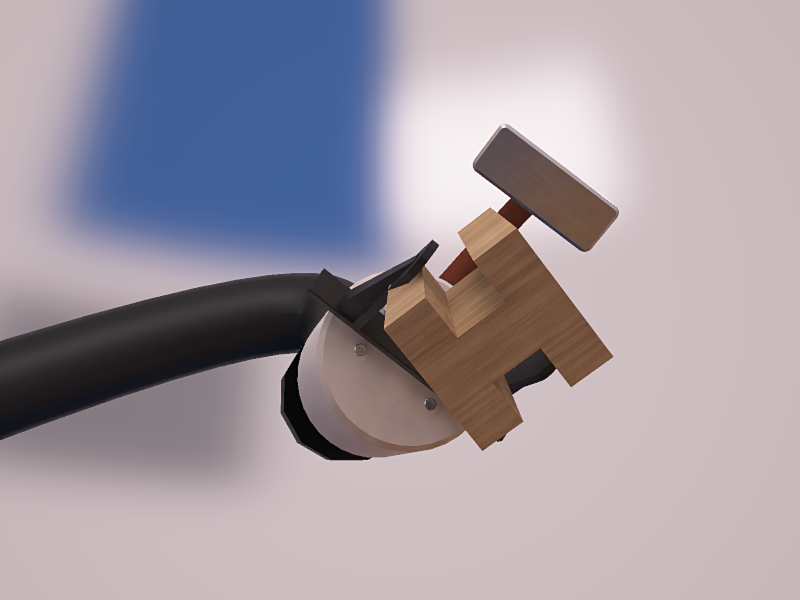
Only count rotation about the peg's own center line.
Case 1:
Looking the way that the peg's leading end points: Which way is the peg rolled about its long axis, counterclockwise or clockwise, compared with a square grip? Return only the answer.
counterclockwise
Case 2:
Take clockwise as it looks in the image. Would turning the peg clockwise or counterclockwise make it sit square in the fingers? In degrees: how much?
counterclockwise, 14°
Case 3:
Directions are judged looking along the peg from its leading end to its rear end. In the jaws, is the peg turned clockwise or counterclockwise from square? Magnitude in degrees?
clockwise, 14°
